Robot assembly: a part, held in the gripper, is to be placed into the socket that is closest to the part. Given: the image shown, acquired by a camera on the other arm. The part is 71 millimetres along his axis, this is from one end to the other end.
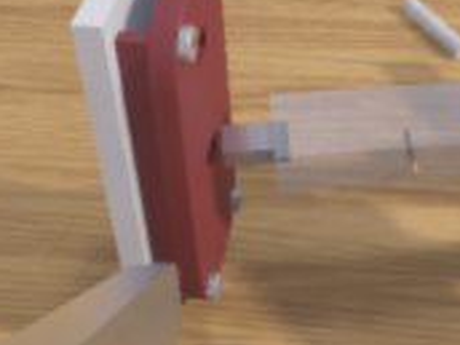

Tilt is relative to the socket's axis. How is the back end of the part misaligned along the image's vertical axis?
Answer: Tilted up
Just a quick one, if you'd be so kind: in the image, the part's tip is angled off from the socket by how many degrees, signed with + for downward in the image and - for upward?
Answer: +8°
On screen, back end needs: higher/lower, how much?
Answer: Lower, 8°
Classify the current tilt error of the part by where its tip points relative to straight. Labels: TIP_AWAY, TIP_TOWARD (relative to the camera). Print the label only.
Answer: TIP_TOWARD
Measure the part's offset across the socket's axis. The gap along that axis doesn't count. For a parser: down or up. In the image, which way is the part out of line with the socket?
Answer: up
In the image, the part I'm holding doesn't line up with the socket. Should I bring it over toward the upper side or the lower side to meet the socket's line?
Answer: lower
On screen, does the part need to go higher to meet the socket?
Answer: No
